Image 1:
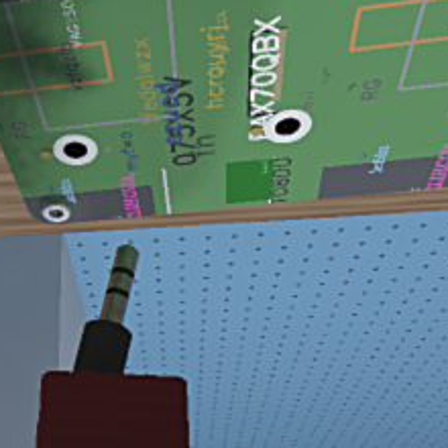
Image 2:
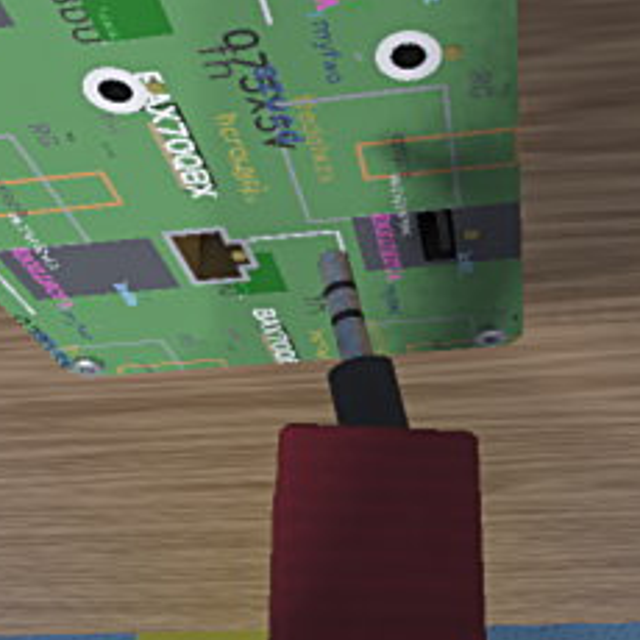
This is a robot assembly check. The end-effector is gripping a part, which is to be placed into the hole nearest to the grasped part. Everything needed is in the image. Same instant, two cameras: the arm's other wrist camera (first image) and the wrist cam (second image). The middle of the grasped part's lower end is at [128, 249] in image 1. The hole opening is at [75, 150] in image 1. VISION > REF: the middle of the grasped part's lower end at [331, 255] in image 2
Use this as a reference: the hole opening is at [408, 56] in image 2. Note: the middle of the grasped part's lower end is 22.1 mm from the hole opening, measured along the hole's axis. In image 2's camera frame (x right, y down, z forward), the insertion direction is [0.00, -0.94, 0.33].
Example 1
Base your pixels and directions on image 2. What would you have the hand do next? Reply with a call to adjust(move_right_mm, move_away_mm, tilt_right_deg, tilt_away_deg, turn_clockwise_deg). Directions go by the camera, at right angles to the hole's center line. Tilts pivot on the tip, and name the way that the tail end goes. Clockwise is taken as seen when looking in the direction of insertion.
adjust(8.4, -5.0, -13, -1, 0)
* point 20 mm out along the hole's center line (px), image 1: [73, 255]
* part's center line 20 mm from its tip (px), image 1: [98, 369]
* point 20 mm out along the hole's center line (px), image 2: [411, 210]
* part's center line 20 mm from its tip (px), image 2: [372, 423]
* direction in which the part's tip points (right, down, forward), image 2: [-0.22, -0.93, 0.30]
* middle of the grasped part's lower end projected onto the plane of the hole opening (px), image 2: [333, 88]
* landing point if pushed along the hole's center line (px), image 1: [127, 128]
